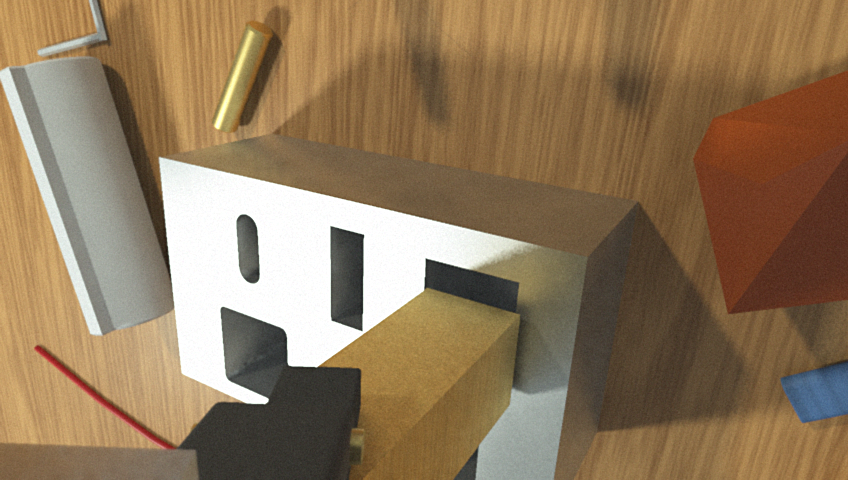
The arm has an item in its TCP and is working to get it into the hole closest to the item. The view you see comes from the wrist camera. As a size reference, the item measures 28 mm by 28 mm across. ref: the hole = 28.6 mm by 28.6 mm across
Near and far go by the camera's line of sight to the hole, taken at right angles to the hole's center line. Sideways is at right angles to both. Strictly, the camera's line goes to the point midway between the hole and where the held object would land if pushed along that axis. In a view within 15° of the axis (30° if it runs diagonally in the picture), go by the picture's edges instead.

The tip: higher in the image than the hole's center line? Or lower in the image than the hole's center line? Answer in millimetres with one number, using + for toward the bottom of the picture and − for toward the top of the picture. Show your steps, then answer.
Tip at (469, 344), hole at (466, 316)
Gap along the axis ≈ 3.1 mm
Pushed straight in, it lands at (474, 340)
Its miss has a component of 22.7 px toward the bottom of the picture
Scale that way ≈ 3.58 px/mm
Offset = 22.7 / 3.58 = 6.3 mm
So: +6.3
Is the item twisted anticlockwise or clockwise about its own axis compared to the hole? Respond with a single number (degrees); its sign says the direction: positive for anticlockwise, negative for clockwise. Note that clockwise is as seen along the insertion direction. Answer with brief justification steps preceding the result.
Across its tip, its midline runs from (428, 331) to (513, 359)
Matched to the hole, that would run from (428, 331) to (513, 359)
So it's rolled about 0°
So: 0
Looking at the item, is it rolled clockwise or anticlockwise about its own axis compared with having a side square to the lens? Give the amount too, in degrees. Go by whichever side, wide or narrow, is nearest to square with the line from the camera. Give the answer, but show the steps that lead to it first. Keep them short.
Across its tip, its midline runs from (428, 331) to (513, 359)
Square to the camera, that would run from (436, 310) to (502, 379)
So it's rolled about 34° anticlockwise
So: Anticlockwise, 34°
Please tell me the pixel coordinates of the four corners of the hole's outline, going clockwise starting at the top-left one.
(425, 257), (519, 282), (508, 375), (420, 345)
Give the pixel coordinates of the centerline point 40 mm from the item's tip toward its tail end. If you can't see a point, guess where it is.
(392, 420)
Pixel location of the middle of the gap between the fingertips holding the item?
(323, 463)
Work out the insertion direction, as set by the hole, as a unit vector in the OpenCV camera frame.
[0.50, -0.29, 0.82]
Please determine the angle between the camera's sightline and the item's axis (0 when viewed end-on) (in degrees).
38°
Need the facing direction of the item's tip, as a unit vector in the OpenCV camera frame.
[0.50, -0.29, 0.82]
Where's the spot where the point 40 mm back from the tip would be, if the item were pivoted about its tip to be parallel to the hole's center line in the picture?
(392, 420)
